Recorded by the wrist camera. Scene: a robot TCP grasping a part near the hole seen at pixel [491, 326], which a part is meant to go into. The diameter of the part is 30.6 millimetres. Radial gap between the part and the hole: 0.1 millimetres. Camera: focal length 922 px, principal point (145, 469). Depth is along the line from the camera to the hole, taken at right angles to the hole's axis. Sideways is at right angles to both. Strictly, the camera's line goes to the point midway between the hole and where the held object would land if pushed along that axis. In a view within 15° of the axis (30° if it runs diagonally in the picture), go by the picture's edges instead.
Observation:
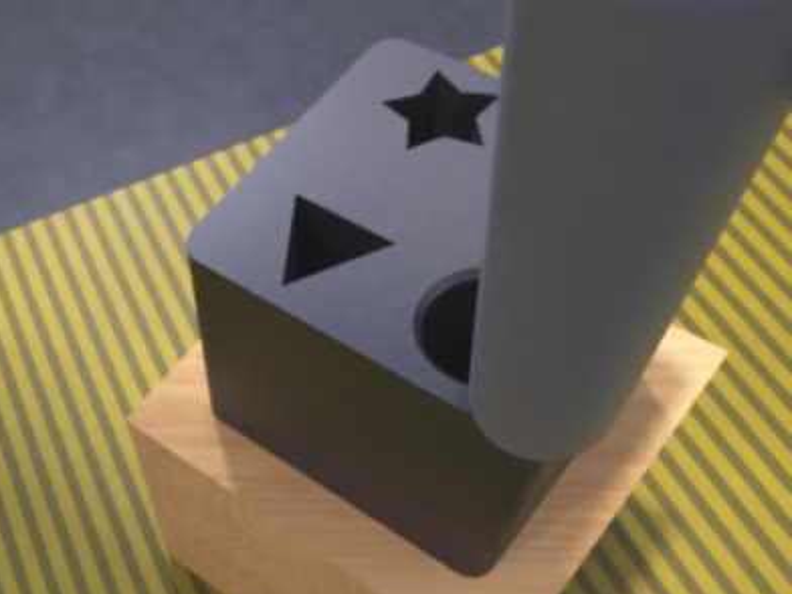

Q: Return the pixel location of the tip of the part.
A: (544, 392)
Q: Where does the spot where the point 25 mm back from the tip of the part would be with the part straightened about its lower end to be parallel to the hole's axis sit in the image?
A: (575, 322)
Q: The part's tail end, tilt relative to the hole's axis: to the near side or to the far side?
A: near side
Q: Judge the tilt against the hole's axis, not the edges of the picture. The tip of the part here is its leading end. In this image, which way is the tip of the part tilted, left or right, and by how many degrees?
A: Right, 3 degrees
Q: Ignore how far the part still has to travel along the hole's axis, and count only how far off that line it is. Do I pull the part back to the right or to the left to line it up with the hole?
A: left
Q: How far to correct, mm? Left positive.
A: 15.2 mm
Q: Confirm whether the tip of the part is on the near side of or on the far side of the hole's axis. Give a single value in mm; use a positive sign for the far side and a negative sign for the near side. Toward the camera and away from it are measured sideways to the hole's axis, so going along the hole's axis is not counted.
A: -15.9
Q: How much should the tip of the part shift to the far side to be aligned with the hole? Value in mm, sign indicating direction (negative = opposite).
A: 15.9
